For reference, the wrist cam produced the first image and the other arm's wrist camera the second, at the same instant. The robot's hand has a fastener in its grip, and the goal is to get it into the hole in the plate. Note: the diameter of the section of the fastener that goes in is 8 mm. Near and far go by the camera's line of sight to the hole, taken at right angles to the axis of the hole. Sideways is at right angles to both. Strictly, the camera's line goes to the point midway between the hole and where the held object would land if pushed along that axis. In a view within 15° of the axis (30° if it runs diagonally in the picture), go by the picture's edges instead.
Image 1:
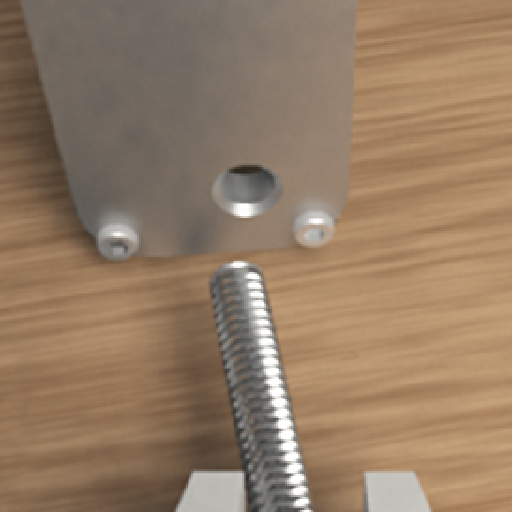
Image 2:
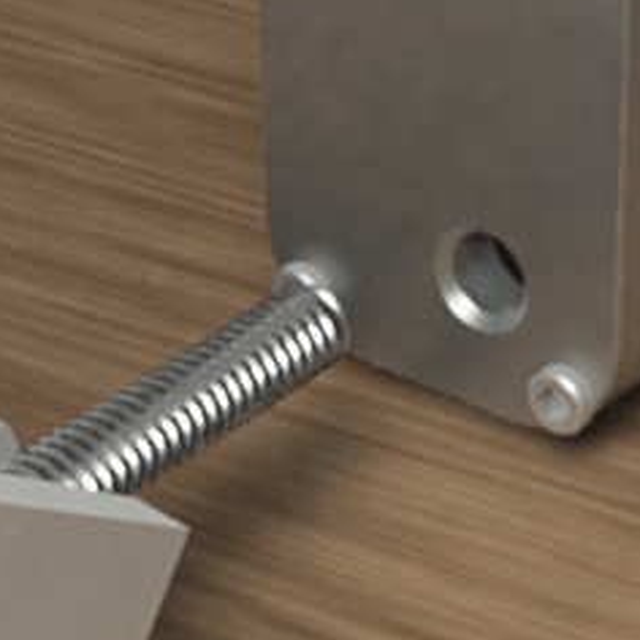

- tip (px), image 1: (236, 279)
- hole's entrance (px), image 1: (247, 190)
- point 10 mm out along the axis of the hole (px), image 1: (251, 241)
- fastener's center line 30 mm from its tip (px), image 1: (271, 457)
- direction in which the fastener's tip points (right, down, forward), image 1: [-0.18, -0.83, 0.53]
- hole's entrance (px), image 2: (480, 279)
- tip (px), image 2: (314, 322)
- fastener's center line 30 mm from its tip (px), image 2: (88, 469)
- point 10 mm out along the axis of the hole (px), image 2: (410, 322)
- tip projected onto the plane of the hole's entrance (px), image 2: (457, 236)
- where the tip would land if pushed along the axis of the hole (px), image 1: (229, 174)
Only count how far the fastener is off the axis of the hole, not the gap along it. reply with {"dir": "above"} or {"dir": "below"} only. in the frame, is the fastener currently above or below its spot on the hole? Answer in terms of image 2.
{"dir": "above"}
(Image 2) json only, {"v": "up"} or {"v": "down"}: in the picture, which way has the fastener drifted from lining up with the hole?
{"v": "up"}
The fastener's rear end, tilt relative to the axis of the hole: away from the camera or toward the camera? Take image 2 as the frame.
toward
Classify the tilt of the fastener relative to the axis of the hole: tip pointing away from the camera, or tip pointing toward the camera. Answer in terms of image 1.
away
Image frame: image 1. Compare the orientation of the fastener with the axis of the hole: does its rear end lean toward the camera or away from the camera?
toward
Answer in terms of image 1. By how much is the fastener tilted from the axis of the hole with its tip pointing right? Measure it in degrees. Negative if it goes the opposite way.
-5
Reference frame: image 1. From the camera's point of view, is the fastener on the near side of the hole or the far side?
The near side.
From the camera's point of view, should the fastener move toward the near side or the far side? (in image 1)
Toward the far side.
